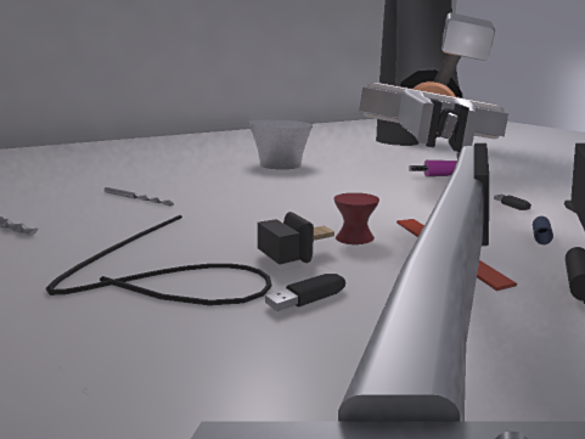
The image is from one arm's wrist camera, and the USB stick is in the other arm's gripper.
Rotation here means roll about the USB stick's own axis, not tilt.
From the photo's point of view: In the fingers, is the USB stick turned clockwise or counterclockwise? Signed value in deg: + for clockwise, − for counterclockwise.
10

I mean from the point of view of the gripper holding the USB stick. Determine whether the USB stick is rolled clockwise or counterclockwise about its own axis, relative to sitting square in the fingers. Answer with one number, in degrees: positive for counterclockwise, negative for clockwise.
10

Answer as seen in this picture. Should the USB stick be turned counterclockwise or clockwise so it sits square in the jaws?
Counterclockwise

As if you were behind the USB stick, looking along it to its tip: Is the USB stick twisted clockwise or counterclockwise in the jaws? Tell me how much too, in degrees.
Counterclockwise, 10°
